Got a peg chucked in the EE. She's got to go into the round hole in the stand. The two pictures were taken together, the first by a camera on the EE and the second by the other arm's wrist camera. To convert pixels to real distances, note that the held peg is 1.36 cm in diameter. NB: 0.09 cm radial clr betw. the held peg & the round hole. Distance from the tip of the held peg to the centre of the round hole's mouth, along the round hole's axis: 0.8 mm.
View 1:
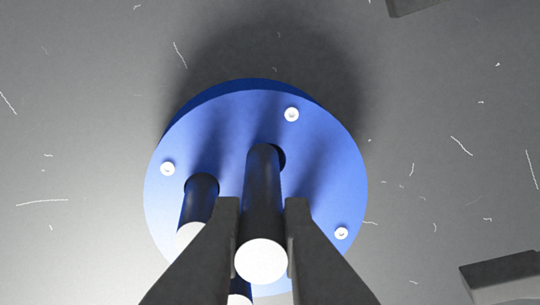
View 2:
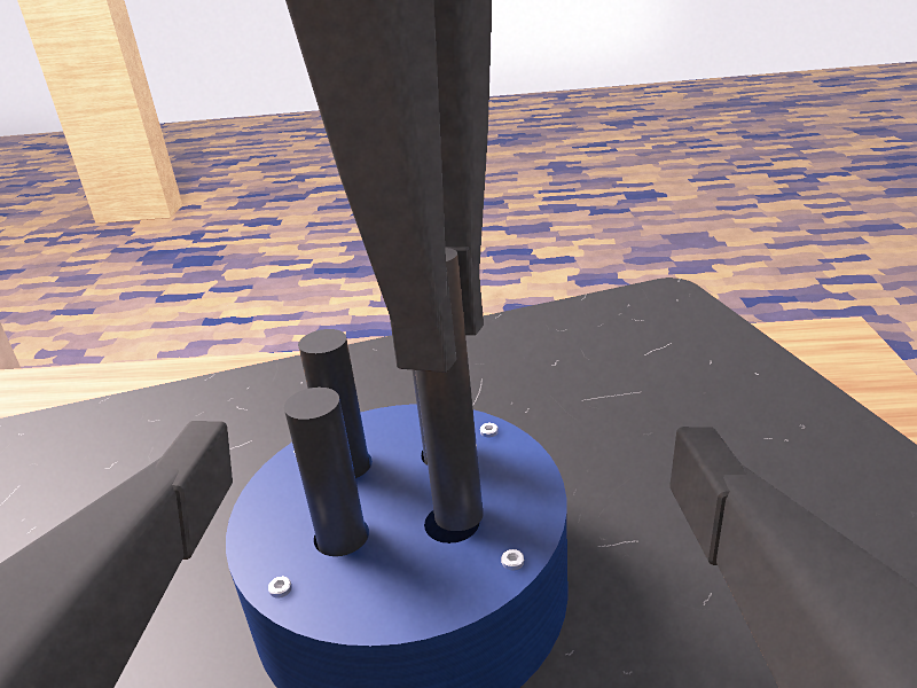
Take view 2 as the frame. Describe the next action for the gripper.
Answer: Tilt the peg's tail end 6° nearer to the camera, pivoting on its tip. Move the peg 2.2 mm to the left and 1.7 mm nearer to the camera. Then push it straight in.
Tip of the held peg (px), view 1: (262, 158)
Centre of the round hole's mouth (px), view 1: (268, 160)
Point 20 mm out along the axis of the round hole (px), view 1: (273, 177)
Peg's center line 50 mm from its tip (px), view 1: (261, 214)
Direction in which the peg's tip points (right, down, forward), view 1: [0.00, -0.33, 0.94]
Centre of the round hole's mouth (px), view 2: (451, 522)
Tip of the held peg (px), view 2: (459, 515)
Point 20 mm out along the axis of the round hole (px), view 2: (445, 466)
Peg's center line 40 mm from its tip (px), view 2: (444, 388)
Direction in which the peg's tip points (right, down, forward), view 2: [0.09, 0.91, 0.41]
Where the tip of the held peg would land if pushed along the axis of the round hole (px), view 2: (459, 517)
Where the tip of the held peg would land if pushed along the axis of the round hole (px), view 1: (262, 157)
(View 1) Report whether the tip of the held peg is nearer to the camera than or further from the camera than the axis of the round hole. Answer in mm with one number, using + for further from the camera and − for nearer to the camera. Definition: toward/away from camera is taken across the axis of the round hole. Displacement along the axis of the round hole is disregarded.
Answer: -1.9
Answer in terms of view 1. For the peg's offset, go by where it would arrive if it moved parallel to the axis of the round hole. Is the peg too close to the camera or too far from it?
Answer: Too close
